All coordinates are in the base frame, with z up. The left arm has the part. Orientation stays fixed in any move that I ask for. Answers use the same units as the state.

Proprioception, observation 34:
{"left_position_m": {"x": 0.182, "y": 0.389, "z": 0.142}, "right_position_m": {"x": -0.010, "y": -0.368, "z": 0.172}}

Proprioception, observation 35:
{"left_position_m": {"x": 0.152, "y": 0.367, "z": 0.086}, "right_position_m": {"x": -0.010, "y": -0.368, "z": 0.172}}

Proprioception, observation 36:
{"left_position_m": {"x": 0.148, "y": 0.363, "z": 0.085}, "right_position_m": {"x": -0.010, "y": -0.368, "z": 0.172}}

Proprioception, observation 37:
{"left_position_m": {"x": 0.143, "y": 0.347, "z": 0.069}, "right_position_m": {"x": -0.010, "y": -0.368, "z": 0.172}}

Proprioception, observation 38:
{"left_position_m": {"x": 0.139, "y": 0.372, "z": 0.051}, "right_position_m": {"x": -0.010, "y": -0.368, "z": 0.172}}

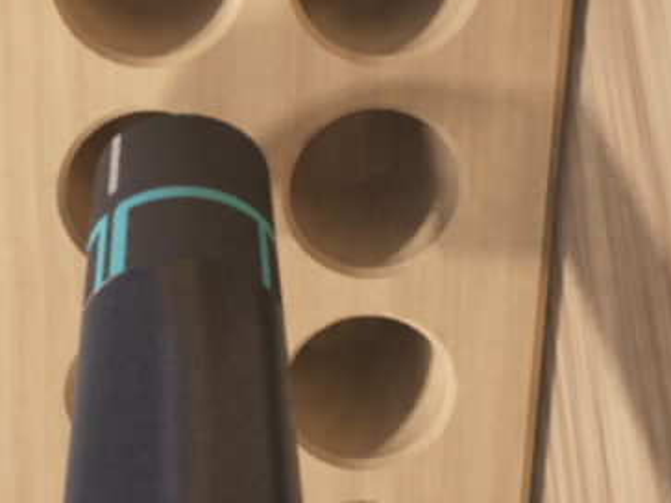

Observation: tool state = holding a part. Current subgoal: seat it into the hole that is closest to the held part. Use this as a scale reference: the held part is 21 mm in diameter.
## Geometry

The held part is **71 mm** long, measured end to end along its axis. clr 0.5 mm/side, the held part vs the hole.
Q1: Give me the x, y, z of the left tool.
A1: {"x": 0.139, "y": 0.372, "z": 0.051}

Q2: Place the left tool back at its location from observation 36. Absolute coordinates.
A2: {"x": 0.148, "y": 0.363, "z": 0.085}
